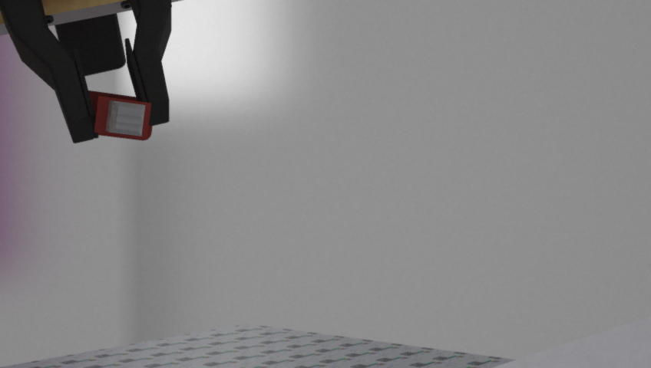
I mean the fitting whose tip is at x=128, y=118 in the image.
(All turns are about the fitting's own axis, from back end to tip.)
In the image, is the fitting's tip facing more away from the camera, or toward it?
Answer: toward

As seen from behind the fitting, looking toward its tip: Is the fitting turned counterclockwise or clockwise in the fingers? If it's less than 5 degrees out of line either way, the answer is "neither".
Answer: counterclockwise
